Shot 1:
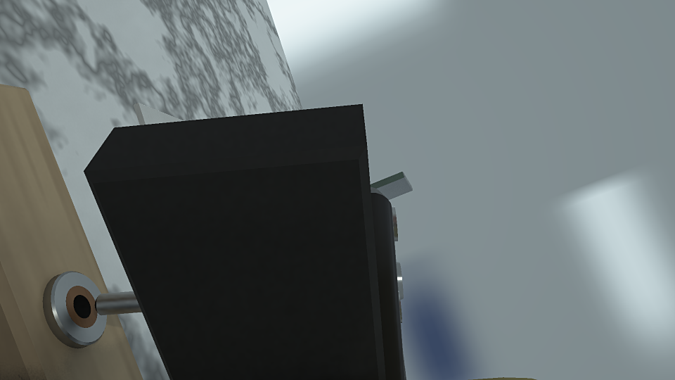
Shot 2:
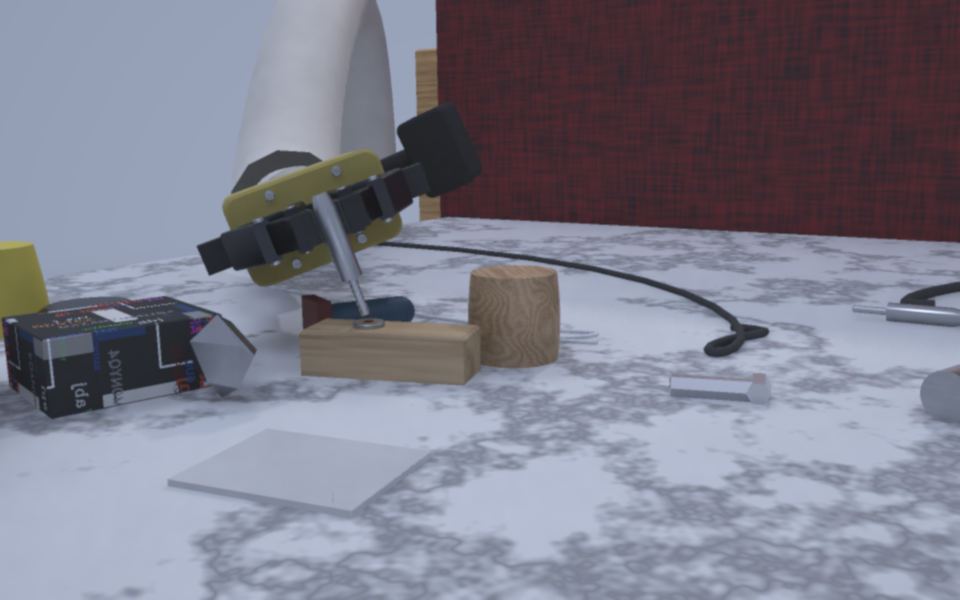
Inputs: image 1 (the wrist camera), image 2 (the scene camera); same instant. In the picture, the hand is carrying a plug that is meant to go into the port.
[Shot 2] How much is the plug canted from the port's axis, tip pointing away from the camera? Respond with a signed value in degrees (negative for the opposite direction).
0
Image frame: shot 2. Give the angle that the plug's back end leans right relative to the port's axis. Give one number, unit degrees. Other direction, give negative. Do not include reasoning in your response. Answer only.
-18
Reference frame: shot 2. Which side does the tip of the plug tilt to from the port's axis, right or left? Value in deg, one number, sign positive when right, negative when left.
18
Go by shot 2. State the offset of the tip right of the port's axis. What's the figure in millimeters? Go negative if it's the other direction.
-1.0
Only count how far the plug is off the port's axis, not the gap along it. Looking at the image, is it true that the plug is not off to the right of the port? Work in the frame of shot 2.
Yes
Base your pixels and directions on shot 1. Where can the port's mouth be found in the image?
(82, 306)
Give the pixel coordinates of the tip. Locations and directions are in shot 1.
(98, 304)
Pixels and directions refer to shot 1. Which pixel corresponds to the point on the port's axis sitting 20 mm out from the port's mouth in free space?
(173, 269)
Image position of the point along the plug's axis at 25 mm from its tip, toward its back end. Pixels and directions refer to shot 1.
(229, 294)
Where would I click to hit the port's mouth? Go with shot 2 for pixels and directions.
(368, 321)
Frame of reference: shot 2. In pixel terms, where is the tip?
(366, 315)
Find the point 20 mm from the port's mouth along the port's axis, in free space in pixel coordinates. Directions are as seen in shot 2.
(366, 277)
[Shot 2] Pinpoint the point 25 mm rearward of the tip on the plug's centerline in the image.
(345, 262)
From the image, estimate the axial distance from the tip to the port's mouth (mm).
2.9
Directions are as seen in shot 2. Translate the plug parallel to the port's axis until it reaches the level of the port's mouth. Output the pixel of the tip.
(366, 321)
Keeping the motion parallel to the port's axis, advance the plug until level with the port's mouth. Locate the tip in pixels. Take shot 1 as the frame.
(85, 309)
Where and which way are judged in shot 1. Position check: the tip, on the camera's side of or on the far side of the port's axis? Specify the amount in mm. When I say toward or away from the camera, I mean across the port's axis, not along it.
0.5 mm to the far side
